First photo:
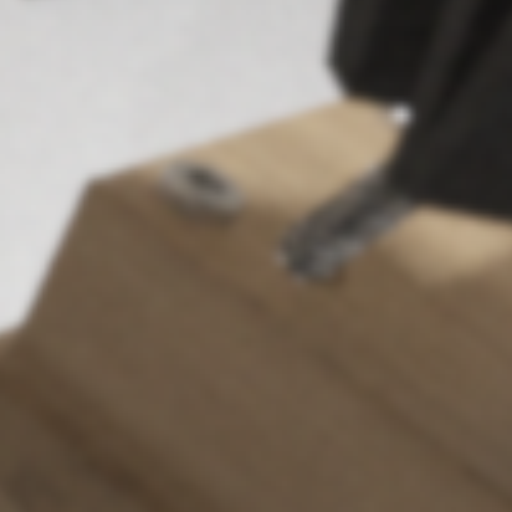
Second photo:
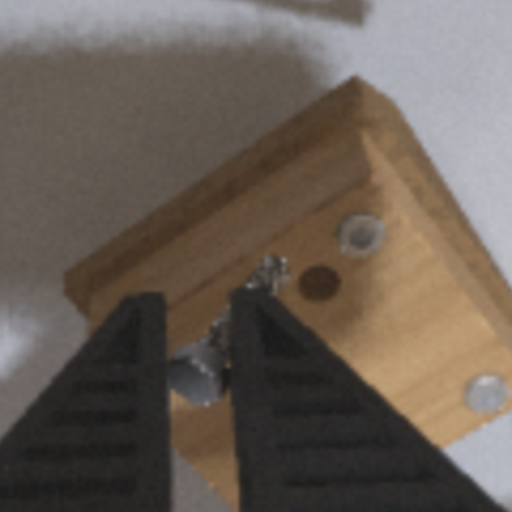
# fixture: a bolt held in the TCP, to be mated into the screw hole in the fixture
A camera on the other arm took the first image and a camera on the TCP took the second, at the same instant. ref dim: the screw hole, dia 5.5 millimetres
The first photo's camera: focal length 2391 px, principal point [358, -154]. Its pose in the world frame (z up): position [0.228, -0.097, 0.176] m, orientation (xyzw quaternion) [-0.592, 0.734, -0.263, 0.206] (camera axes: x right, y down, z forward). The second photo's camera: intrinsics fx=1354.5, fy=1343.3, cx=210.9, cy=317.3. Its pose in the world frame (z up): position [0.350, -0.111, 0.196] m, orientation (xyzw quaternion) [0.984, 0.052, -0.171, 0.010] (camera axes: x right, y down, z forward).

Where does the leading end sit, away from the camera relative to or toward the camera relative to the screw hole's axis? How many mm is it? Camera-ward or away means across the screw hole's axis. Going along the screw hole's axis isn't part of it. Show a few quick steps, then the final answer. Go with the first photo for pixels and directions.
The first photo: leading end at [301, 255], screw hole at [312, 261]
The second photo: leading end at [276, 268], screw hole at [318, 283]
Let g be the gap along the axis, d the offset away from the first photo's camera, and s the offset to the right in the first photo
s ≈ -0.8 mm
In the first photo it looks 0.0 mm out along the axis: 0.89 g + 0.45 d = 0.0
In the second photo it looks -4.5 mm across the axis (right is positive): 0.71 d - 0.7 s = -4.5
Solving: g = 3.6 mm, d = -7.1 mm
Answer: toward, 7.1 mm
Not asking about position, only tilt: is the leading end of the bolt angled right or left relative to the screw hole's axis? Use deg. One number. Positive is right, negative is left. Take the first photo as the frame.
-20
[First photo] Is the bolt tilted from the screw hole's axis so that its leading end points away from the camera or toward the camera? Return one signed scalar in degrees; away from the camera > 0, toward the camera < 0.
21
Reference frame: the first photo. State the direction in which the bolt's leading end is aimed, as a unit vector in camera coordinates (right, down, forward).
[-0.60, 0.52, 0.61]
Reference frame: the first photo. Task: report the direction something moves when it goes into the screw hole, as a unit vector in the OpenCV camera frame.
[-0.41, 0.86, 0.30]
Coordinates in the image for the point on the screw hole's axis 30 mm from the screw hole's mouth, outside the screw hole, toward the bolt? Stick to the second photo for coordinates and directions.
[349, 430]
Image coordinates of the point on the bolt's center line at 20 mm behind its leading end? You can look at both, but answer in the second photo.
[203, 367]
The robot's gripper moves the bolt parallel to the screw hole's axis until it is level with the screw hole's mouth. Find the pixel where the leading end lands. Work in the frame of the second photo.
[273, 253]
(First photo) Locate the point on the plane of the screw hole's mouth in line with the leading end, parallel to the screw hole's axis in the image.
[278, 302]
